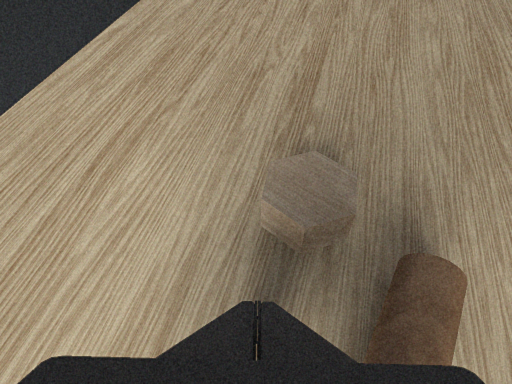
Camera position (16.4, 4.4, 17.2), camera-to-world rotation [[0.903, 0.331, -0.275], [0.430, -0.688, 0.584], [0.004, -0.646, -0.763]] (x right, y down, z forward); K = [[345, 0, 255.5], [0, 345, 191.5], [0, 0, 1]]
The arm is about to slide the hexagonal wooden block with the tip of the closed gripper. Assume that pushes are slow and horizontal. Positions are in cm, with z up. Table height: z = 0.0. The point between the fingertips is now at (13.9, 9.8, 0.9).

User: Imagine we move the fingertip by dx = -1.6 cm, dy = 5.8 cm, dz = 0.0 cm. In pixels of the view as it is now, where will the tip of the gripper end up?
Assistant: (274, 216)

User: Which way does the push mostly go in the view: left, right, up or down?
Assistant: up

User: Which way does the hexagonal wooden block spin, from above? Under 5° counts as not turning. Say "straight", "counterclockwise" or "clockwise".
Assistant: clockwise
